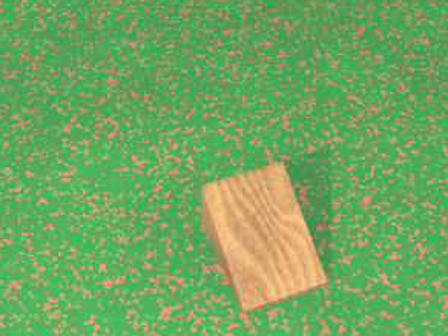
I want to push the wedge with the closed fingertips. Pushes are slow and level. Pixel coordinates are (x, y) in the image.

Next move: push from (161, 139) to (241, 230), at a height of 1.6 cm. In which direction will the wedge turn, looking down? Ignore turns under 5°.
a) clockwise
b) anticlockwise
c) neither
b
